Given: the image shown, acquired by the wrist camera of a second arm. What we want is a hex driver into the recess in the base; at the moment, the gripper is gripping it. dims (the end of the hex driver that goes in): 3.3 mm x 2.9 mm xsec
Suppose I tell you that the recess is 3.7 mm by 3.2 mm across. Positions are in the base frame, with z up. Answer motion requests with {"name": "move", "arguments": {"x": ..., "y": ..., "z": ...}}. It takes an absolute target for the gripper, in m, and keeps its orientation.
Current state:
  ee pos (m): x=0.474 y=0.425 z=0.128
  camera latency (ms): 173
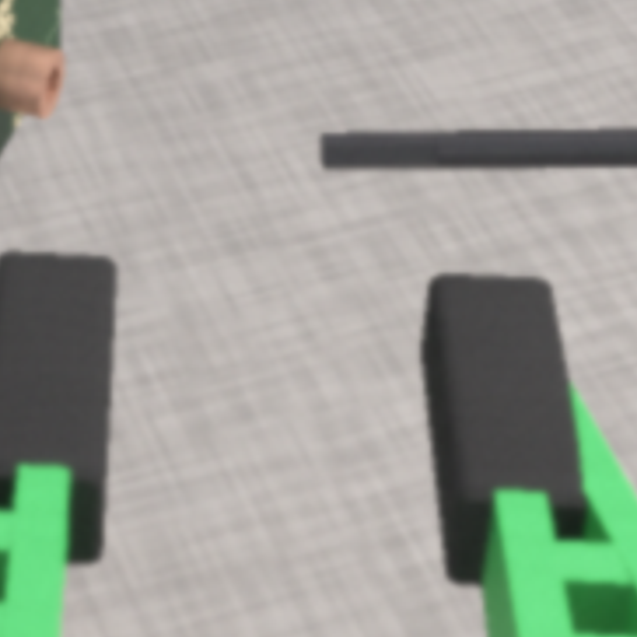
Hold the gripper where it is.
{"name": "move", "arguments": {"x": 0.474, "y": 0.425, "z": 0.128}}
